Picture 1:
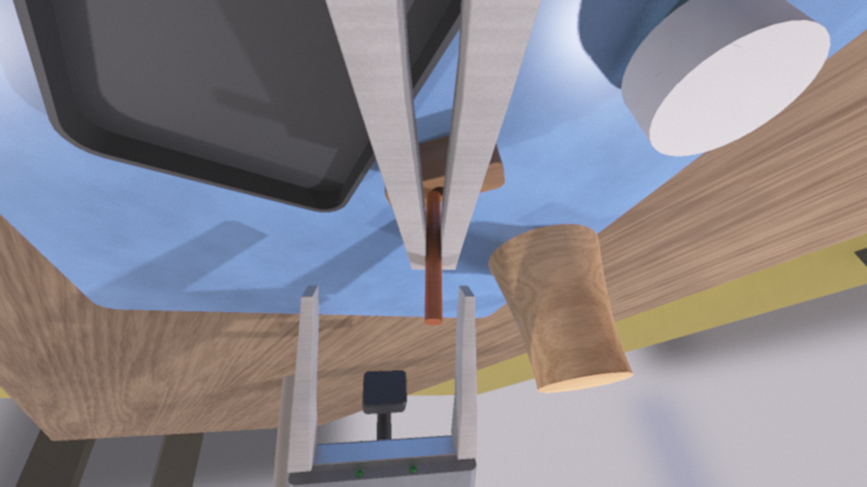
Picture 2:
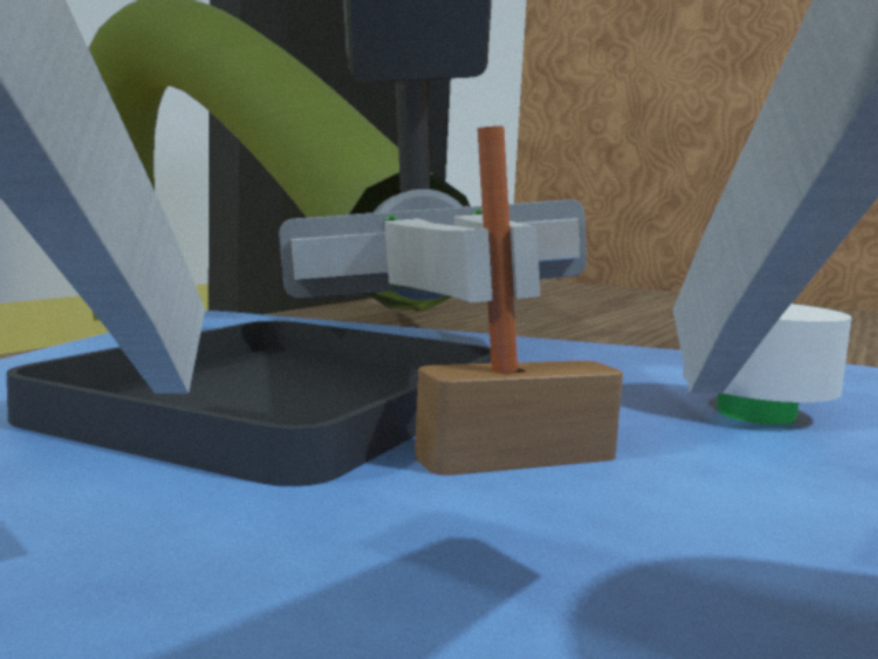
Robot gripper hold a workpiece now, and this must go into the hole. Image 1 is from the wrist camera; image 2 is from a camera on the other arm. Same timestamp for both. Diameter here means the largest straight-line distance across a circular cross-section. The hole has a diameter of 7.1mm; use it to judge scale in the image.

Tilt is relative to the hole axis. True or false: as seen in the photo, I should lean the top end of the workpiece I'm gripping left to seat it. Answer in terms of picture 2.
False
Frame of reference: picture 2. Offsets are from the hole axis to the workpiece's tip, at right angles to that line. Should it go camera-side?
No.
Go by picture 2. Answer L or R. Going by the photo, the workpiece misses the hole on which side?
L
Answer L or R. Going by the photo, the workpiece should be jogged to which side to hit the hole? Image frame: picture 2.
R
